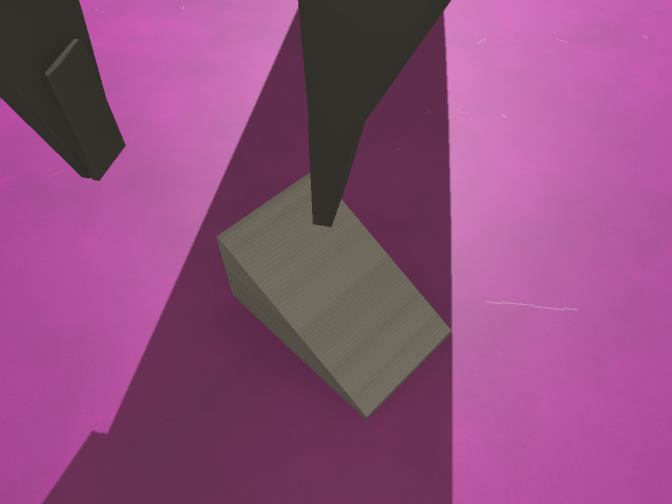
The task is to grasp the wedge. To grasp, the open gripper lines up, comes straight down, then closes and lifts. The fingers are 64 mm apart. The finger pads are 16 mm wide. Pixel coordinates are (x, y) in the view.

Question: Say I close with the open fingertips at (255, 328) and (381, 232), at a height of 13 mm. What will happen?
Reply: It's held firmly, and lifts cleanly.
